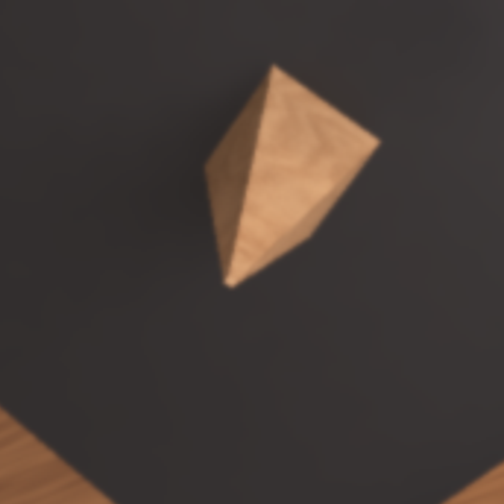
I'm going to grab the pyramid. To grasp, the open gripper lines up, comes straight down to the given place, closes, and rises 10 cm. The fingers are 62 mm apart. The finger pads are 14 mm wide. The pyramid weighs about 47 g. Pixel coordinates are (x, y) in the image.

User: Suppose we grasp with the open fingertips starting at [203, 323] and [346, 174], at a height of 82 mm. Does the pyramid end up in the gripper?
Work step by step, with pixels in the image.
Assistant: Way in: clear.
The fingers overlap it by 29 mm from their tips.
Width at the pads: 13 mm
Once gripped, the pads press on it about 10° from head-on.
Weight: about 47 g
Center of mass: [279, 179], 3 mm horizontally from the middle of where it's gripped
The pads can hold that.
Answer: Yes.
